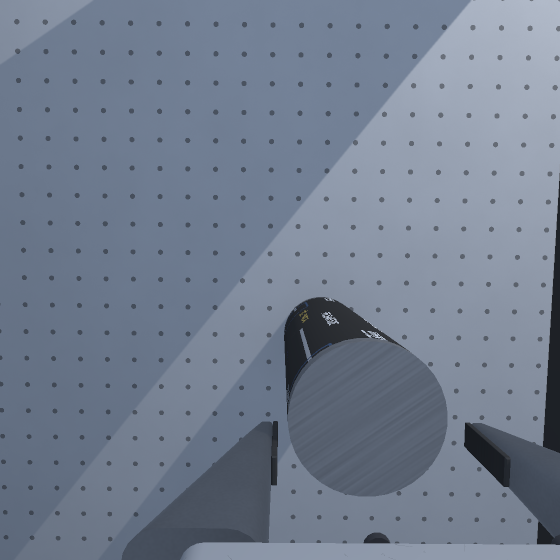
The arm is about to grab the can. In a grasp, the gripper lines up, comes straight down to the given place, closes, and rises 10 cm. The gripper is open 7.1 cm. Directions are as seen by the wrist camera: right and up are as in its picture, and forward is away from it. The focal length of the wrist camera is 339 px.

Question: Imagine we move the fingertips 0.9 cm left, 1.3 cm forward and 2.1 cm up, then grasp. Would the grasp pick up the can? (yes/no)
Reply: yes

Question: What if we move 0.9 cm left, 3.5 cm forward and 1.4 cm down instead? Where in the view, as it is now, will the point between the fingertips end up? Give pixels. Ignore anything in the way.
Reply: [333, 429]

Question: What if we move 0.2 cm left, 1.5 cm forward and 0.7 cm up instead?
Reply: [355, 401]

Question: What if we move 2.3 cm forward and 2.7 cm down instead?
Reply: [357, 469]

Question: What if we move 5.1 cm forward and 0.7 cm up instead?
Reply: [345, 378]

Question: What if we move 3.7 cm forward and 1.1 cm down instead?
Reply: [350, 420]

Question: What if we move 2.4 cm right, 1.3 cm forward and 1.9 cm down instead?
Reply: [420, 464]

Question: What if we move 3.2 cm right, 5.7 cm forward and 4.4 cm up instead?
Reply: [400, 306]

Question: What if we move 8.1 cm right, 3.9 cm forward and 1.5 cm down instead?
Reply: [513, 428]
